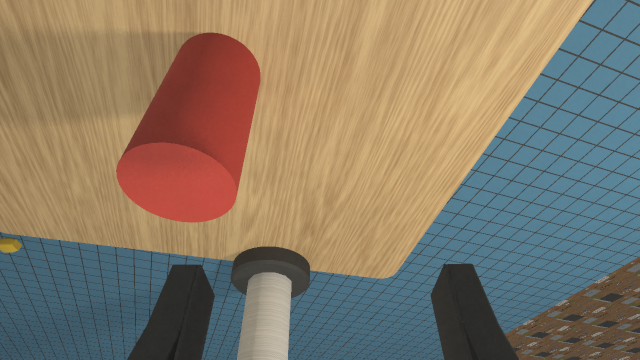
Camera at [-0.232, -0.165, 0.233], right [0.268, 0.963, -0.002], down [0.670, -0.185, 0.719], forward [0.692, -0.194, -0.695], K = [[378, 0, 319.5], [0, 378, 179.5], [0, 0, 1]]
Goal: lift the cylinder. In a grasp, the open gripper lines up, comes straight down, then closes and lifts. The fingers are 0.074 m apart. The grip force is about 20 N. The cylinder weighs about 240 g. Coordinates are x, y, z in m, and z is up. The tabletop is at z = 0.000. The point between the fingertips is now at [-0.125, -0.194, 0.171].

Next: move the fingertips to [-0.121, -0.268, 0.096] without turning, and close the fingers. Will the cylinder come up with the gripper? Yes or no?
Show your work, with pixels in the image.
Open fingertips: [111, 170] and [257, 169]
Their height above the table: 0.096 m
Way in: clear.
The fingers overlap it by 0.011 m from their tips.
Width at the pads: 0.056 m
Once gripped, the pads press on it head-on.
Weight: about 240 g
Center of mass: [202, 120], 0.001 m horizontally from the middle of where it's gripped
The pads can hold that.
Answer: Yes
